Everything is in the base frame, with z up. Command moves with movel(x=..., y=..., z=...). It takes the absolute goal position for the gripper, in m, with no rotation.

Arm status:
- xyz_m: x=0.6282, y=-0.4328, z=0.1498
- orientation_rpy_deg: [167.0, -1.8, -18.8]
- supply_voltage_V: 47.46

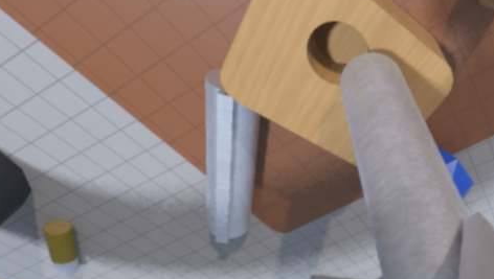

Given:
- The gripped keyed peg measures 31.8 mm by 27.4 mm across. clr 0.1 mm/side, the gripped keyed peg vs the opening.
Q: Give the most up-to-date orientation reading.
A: [167.0, -1.8, -18.8]
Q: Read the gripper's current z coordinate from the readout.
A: 0.1498 m
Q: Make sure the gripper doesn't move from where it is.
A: movel(x=0.6282, y=-0.4328, z=0.1498)
